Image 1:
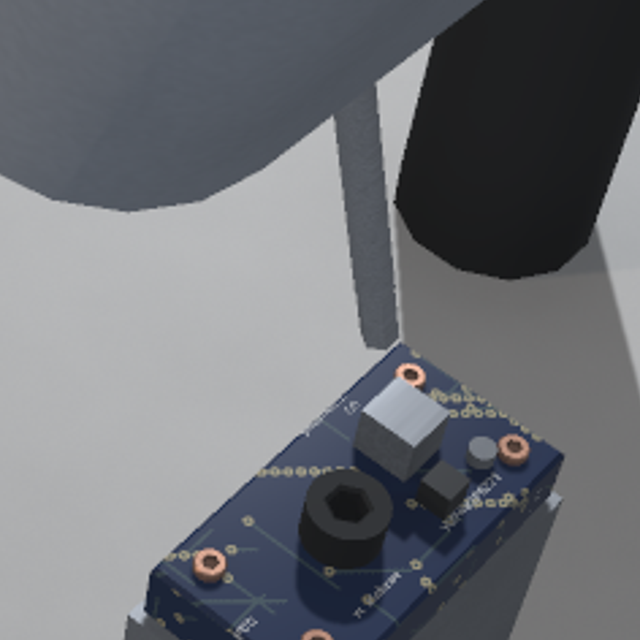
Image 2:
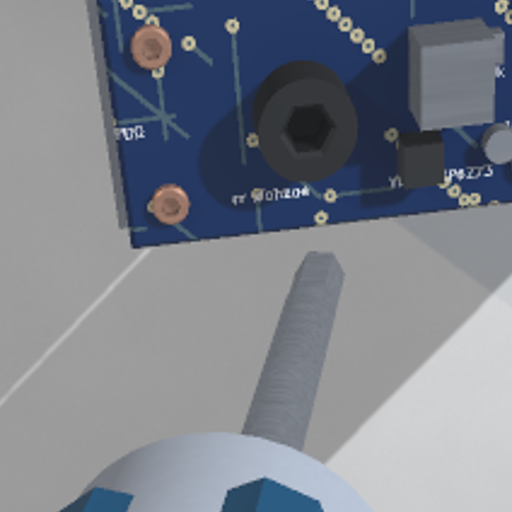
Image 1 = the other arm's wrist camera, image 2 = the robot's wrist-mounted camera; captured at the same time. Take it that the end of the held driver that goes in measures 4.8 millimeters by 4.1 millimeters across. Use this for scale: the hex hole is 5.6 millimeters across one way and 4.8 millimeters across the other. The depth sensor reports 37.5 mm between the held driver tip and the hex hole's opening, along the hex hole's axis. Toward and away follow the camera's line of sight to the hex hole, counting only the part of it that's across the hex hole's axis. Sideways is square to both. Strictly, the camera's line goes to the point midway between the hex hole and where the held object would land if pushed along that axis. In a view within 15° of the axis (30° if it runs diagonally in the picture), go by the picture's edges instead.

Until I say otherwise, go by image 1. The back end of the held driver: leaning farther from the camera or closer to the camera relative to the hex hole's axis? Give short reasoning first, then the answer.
Tip at (380, 336)
30 mm back along its center line: (363, 180)
If it were straight, that would be at (426, 161)
The difference has a component of 28.3 px closer to the camera
At about 6.44 px/mm, that's 28.3 / 6.44 = 4.4 mm
Its back end leans asin(4.4 / 30) = 8° that way, so its tip points farther from the camera
So: Closer
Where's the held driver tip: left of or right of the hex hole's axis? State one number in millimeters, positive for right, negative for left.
-1.7
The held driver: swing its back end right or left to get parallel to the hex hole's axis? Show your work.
Tip at (380, 336)
30 mm back along its center line: (363, 180)
If it were straight, that would be at (426, 161)
The difference has a component of 55.4 px left
At about 9.17 px/mm, that's 55.4 / 9.17 = 6.0 mm
Its back end leans asin(6.0 / 30) = 12° that way, so its tip points right
So: Right
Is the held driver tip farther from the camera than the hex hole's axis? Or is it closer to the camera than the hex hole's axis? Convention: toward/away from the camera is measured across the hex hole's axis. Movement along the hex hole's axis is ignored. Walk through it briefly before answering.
Image 1: tip at (380, 336), hex hole at (349, 504)
Image 2: tip at (320, 272), hex hole at (308, 131)
Let g be the gap along the axis, d the offset away from image 1's camera, and s the offset to the right in image 1
s ≈ -1.7 mm
In image 1 it looks 20.2 mm out along the axis: 0.61 g + 0.79 d = 20.2
In image 2 it looks -3.4 mm across the axis (right is positive): 0.99 d + 0.15 s = -3.4
Solving: g = 37.2 mm, d = -3.2 mm
So: Closer
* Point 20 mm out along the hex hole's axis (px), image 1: (374, 410)
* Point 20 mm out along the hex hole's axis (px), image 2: (332, 198)
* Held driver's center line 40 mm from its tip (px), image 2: (269, 448)
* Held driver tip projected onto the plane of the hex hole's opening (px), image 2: (276, 134)
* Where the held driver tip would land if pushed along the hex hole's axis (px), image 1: (331, 519)
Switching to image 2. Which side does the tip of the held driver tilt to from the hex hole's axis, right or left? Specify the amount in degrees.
Right, 10 deg
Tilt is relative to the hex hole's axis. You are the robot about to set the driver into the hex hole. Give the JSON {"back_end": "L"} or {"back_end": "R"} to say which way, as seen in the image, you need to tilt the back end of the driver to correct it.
{"back_end": "R"}
